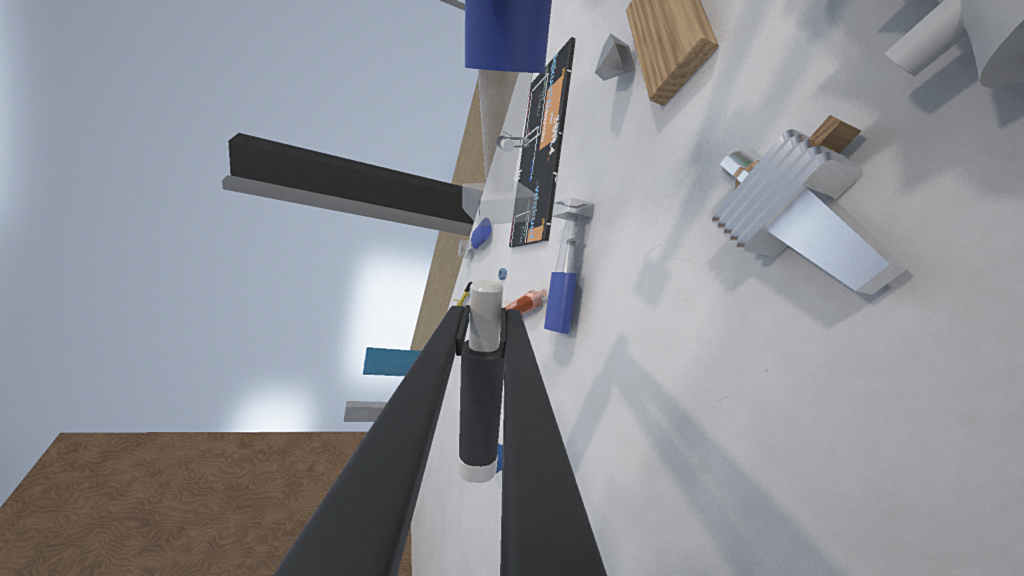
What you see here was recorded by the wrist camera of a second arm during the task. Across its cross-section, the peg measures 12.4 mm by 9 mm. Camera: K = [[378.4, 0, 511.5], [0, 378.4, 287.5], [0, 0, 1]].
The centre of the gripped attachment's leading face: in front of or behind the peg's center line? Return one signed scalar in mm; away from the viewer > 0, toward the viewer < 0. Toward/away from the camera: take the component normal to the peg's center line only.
-0.1
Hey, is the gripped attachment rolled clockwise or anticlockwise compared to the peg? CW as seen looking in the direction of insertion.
anticlockwise
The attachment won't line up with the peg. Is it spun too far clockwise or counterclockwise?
It's spun 25° too far counterclockwise.
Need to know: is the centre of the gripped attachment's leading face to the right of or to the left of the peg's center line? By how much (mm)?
right, 2.4 mm
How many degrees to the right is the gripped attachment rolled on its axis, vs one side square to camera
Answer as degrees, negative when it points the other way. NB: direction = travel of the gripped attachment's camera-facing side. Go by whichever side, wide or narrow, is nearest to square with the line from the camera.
23
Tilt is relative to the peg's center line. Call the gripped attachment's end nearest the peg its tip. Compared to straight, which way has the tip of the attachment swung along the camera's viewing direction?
Away from the camera
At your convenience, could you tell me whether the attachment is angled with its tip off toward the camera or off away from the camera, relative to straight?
Away
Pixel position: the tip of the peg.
[487, 284]
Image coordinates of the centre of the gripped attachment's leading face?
[498, 214]
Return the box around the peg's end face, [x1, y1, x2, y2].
[473, 280, 500, 288]
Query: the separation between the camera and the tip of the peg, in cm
14.3 cm
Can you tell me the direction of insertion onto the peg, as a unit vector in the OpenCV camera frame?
[-0.08, 0.90, 0.44]
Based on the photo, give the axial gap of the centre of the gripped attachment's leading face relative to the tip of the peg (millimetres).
27.1 mm
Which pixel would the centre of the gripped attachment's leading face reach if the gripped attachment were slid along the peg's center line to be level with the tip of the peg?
[493, 284]
